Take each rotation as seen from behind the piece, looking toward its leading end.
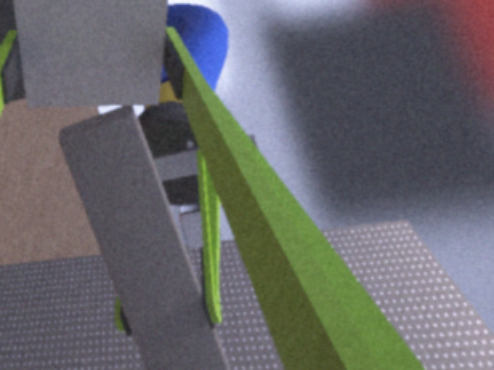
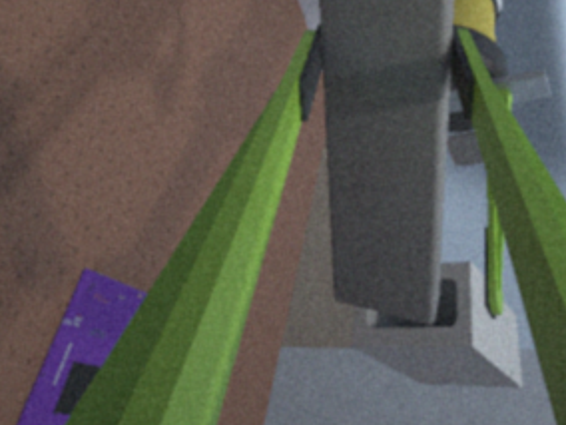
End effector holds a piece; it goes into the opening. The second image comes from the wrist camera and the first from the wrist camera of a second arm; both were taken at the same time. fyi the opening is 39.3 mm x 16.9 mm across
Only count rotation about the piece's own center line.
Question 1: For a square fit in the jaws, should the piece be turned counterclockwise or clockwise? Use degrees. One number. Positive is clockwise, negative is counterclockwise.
-15
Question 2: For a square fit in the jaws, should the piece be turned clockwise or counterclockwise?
counterclockwise
